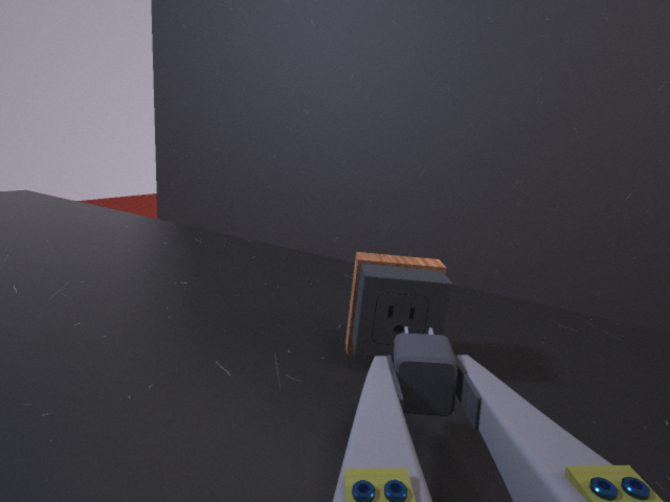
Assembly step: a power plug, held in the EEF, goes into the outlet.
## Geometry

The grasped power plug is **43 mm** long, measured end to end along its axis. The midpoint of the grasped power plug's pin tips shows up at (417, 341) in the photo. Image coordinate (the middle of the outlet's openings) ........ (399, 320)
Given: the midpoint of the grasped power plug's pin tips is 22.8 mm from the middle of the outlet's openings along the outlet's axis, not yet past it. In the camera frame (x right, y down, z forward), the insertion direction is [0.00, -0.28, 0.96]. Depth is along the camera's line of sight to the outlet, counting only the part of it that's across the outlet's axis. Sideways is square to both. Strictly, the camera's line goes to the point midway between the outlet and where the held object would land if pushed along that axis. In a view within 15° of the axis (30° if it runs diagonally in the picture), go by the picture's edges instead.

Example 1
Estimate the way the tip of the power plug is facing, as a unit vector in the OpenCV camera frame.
[0.14, -0.25, 0.96]
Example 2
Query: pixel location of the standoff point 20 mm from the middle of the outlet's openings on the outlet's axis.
(406, 336)
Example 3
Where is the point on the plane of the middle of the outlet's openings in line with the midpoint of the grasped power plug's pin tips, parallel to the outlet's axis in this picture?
(409, 322)
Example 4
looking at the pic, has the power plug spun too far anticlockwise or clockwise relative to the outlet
anticlockwise
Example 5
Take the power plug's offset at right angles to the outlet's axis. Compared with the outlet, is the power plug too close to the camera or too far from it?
Too far
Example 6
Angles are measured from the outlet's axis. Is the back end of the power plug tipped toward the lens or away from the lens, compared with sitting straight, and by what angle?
Toward the lens, 4°
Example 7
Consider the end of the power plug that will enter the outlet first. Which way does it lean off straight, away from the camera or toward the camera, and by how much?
Away from the camera, 4°
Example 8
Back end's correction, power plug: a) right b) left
a
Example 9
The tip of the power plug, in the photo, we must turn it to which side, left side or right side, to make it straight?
left
